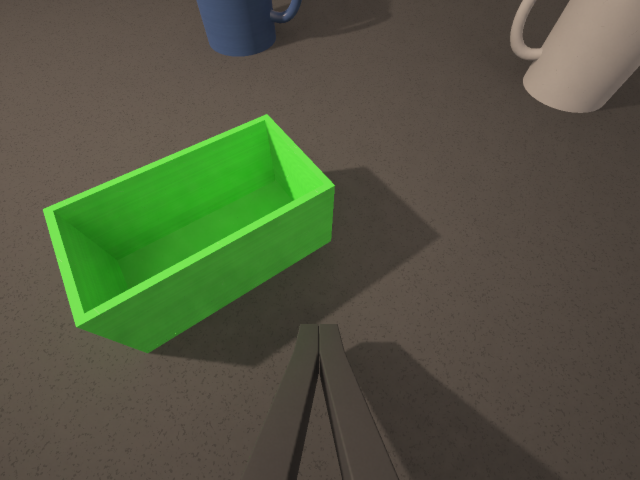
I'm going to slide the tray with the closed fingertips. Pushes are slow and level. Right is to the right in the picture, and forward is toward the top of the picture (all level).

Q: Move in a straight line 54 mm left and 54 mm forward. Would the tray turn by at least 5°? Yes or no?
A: No

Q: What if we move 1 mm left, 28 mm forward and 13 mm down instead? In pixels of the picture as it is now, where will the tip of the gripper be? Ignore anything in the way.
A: (316, 292)

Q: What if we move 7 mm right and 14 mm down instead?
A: (331, 341)

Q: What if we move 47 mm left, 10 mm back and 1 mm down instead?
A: (225, 356)

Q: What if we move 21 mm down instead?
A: (319, 343)

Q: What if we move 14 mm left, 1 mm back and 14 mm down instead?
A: (294, 343)

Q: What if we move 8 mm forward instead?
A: (319, 319)
